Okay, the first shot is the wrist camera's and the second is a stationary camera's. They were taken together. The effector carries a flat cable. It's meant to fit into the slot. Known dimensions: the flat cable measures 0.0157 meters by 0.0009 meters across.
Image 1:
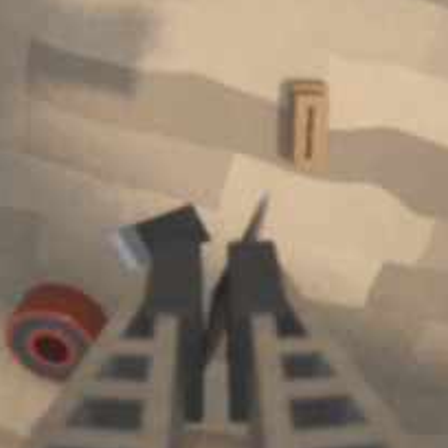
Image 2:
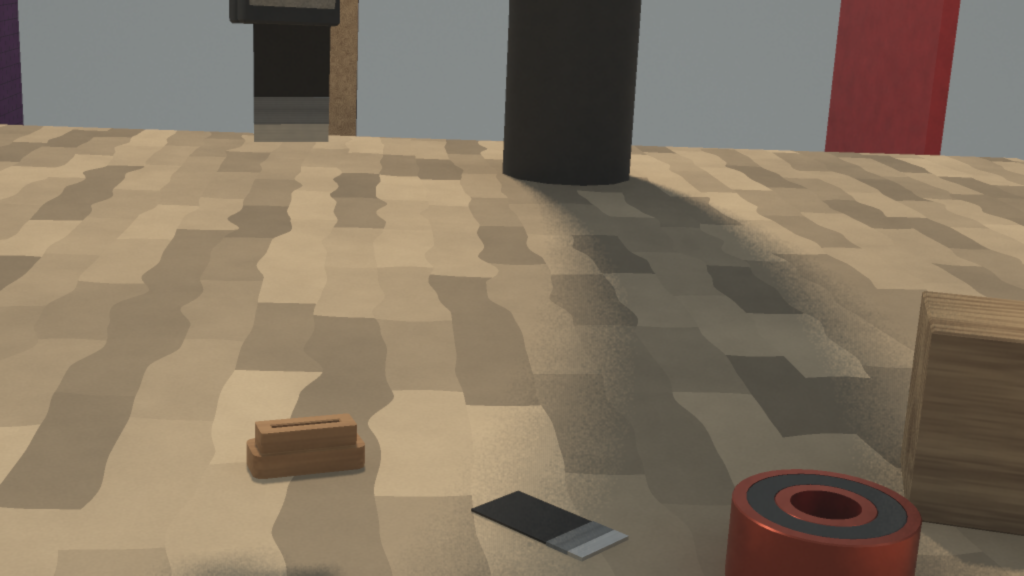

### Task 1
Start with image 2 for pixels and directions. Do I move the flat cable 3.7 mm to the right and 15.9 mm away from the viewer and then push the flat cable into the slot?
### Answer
Not yet. Tilt the flat cable's tail end 13° away from the viewer, pivoting on its tip. Roll it 8° anticlockwise, as seen from its tail end. Then make that move, and slide it straight in.
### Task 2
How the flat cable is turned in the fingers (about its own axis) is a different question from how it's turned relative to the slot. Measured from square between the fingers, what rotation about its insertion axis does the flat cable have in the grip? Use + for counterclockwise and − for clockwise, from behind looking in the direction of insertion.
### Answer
-8°
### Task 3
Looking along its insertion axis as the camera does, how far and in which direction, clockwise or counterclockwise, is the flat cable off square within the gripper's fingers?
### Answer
It's 8° clockwise off square in the fingers.
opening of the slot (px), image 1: x=309, y=133
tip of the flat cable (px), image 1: x=261, y=230
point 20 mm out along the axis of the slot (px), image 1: x=315, y=159
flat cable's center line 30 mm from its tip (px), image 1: x=212, y=326
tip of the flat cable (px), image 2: x=291, y=141
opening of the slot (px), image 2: x=306, y=423
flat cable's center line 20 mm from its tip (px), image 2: x=291, y=50
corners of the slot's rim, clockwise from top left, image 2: x=271, y=425, x=338, y=419, x=340, y=421, x=272, y=427
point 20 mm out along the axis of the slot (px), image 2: x=306, y=343
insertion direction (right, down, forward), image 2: [-0.05, 0.97, 0.25]
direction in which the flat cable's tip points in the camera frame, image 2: [-0.08, 0.89, 0.46]
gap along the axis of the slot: 70.1 mm
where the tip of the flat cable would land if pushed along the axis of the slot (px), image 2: x=289, y=448
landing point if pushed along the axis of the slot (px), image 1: x=260, y=109
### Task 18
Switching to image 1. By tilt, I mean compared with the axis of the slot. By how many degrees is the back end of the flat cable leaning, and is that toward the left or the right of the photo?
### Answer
12°, toward the left.
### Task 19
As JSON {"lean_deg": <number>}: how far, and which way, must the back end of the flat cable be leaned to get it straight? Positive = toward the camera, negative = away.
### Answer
{"lean_deg": -5}
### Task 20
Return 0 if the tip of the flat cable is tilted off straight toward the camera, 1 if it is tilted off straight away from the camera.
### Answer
1
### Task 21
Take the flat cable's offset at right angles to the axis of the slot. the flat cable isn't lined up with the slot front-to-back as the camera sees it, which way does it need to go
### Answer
back, away from the camera
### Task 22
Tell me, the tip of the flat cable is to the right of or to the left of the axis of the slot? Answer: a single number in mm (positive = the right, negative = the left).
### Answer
-13.4
